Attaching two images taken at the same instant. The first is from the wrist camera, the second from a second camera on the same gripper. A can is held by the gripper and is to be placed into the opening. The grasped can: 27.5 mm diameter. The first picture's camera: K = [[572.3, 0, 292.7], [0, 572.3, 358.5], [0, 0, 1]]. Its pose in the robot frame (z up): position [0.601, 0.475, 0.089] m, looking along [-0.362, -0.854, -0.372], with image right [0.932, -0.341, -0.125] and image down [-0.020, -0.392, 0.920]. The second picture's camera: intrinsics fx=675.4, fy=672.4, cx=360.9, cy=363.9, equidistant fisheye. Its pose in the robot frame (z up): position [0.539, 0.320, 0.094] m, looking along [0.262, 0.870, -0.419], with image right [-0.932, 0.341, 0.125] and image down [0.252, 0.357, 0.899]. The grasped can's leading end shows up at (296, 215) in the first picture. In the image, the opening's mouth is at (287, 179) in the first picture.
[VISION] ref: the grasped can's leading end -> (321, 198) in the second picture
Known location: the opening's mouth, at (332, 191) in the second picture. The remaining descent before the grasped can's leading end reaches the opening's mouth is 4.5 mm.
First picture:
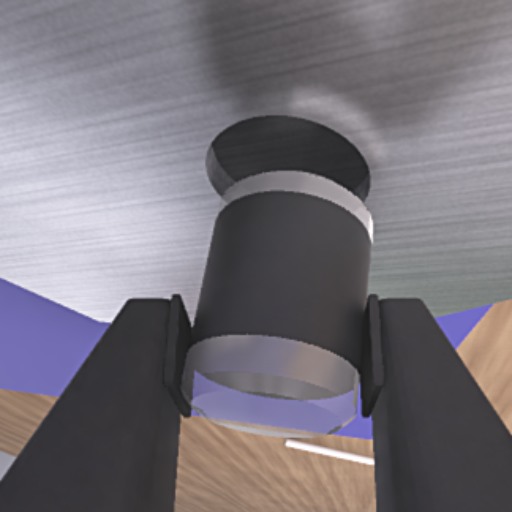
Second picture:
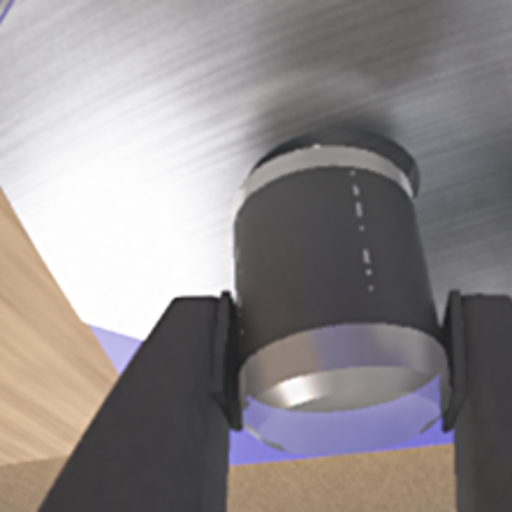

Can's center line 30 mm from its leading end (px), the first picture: (273, 371)
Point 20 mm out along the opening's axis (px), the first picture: (271, 278)
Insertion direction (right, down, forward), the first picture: [0.13, -0.92, 0.37]
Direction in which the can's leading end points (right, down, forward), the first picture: [0.13, -0.92, 0.37]
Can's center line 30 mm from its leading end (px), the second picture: (343, 373)
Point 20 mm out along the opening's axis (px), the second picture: (346, 294)
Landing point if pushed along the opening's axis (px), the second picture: (318, 176)
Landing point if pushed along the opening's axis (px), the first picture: (299, 195)
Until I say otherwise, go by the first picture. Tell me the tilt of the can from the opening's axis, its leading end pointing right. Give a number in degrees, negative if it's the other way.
0
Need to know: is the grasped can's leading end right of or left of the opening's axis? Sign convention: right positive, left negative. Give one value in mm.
+2.5
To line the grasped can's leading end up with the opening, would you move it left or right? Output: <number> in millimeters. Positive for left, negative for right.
+2.5
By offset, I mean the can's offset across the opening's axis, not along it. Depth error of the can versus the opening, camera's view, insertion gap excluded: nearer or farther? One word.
farther
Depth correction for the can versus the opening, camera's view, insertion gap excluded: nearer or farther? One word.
nearer
